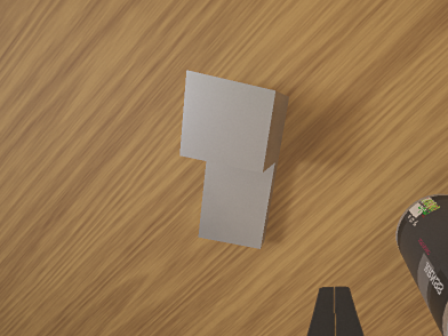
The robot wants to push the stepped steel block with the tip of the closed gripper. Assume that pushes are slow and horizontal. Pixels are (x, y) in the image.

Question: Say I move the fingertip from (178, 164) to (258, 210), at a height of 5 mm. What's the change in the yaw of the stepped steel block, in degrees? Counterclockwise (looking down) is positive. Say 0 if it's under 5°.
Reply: 36
